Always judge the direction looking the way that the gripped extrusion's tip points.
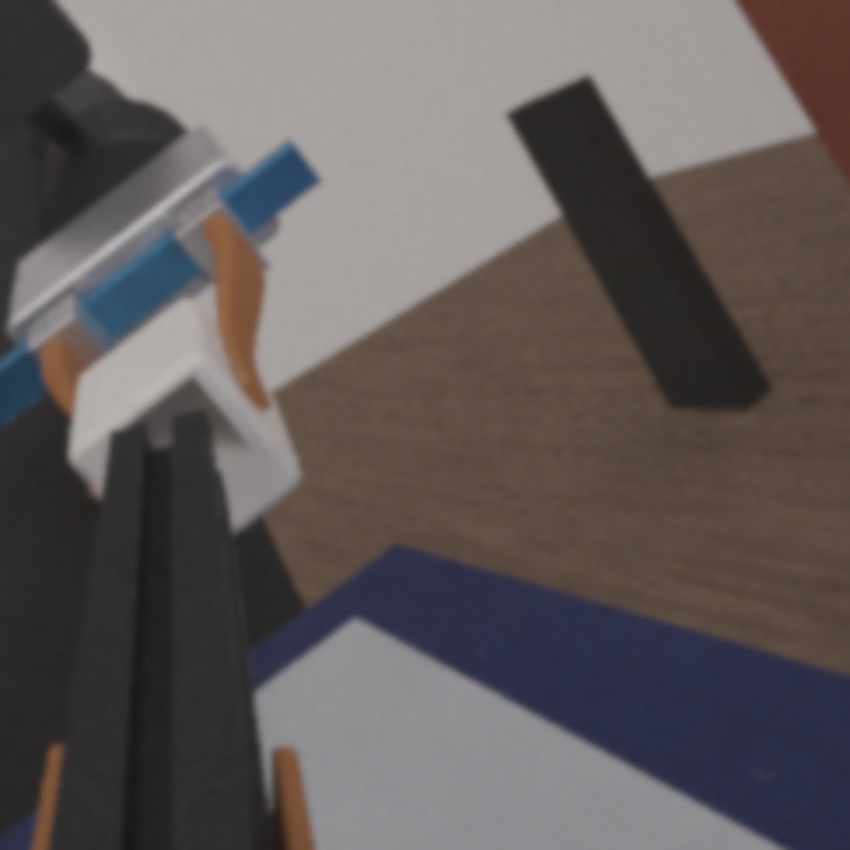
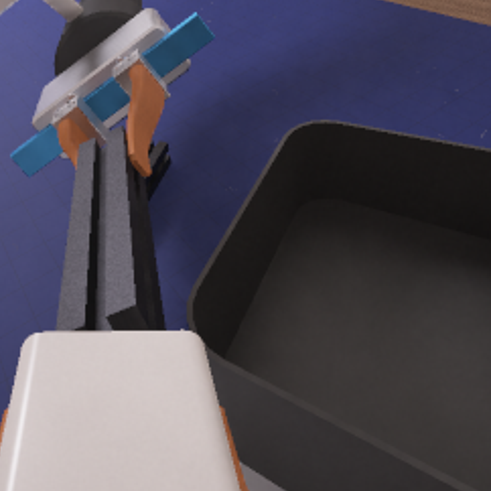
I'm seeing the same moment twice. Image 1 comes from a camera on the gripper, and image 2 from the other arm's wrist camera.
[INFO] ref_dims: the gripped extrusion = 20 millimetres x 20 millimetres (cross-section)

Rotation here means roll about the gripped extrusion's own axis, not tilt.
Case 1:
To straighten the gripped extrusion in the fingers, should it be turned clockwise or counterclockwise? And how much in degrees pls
clockwise, 13°
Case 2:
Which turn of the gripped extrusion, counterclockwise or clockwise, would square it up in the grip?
clockwise
